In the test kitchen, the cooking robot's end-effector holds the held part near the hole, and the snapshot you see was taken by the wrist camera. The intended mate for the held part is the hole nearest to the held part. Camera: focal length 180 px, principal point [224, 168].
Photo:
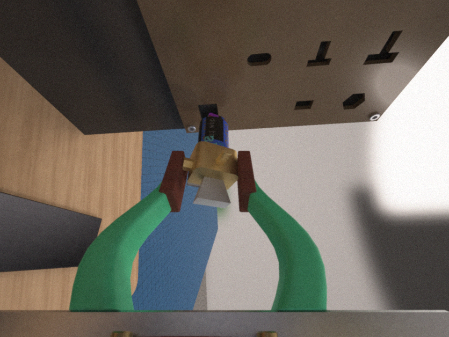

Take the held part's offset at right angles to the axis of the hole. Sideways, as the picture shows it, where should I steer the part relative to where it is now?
Further left
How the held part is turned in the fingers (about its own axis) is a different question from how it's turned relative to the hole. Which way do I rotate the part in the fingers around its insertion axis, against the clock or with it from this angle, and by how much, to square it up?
Against the clock, 24°
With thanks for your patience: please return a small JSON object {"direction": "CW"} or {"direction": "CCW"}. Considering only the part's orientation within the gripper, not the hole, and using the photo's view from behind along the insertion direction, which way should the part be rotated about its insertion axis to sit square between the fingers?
{"direction": "CCW"}
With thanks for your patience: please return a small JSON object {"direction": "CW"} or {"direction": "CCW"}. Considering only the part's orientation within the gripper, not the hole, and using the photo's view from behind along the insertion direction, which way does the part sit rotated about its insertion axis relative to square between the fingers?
{"direction": "CW"}
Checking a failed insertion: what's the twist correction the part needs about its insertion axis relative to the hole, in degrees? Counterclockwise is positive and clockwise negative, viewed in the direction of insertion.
29°
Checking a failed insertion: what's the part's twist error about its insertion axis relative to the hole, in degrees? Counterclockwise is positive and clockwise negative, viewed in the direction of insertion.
-29°
